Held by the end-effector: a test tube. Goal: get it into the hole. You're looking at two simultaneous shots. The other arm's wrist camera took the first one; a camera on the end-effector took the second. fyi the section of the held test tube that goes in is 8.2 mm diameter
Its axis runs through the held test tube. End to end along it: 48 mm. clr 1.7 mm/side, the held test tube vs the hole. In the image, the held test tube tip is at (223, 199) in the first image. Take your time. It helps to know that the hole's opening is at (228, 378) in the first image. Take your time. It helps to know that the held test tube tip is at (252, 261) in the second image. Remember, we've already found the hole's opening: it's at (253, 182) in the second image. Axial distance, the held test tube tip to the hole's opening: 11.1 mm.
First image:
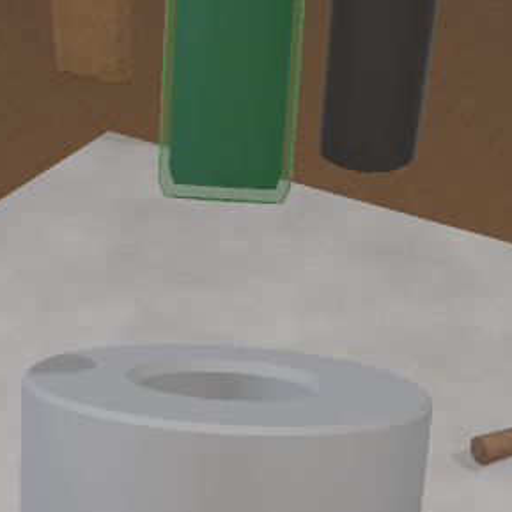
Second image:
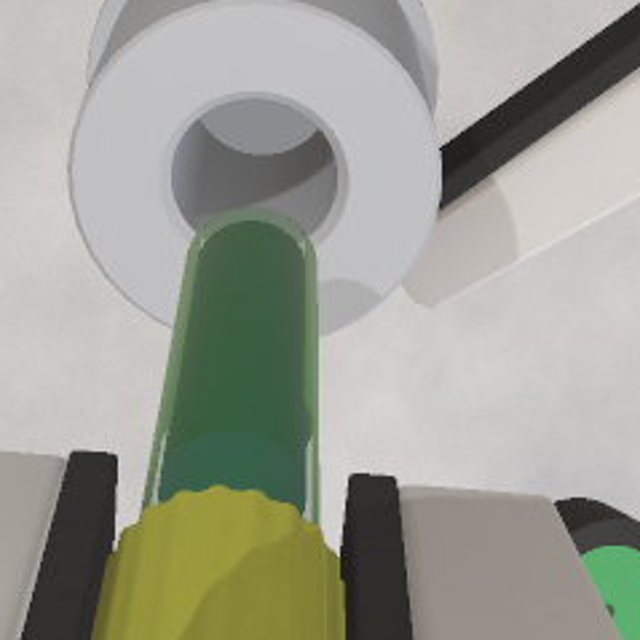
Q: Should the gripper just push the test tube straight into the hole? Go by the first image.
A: Yes. It's lined up and straight, so push it straight in.
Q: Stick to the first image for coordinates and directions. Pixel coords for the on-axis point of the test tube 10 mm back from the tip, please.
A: (233, 28)
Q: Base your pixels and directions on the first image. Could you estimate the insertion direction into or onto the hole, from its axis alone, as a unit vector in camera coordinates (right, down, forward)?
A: [-0.06, 0.97, 0.24]
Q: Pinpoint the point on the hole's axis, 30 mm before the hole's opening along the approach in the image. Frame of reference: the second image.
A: (235, 393)
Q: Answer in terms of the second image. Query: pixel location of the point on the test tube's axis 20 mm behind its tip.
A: (238, 422)
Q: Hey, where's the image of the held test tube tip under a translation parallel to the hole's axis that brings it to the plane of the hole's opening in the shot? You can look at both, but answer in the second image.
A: (257, 195)
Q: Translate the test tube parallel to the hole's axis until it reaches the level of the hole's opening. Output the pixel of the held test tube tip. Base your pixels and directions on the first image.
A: (213, 376)
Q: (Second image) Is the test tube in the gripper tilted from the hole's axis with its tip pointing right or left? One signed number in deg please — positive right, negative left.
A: 0
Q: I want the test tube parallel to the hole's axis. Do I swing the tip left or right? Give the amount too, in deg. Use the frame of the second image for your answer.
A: 0 deg
